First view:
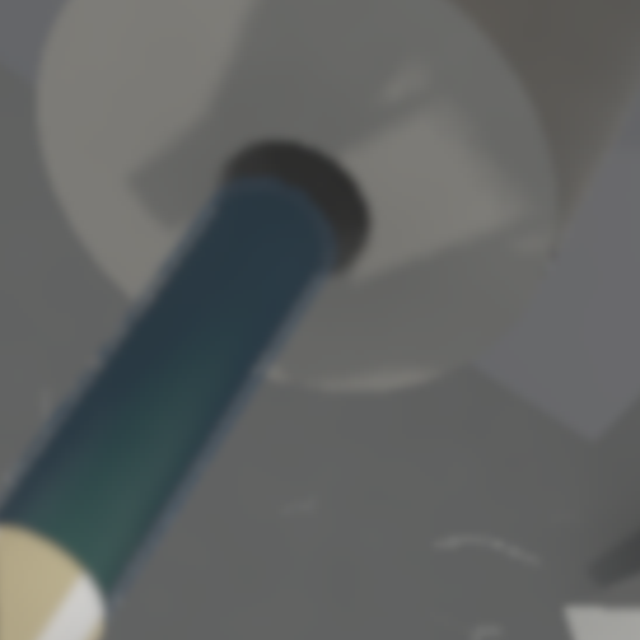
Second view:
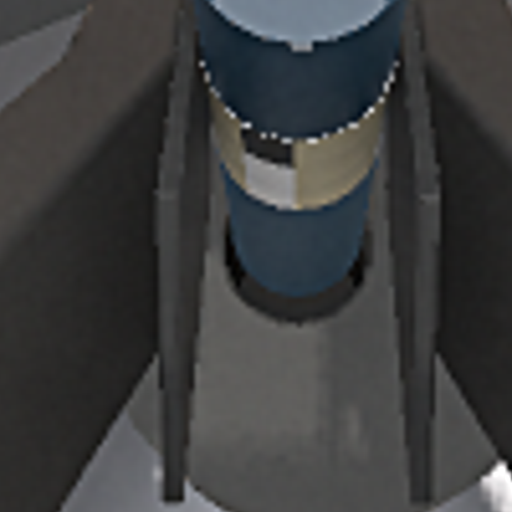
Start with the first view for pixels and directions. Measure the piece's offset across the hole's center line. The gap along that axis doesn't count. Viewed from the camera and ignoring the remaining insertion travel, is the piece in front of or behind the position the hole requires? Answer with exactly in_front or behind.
behind
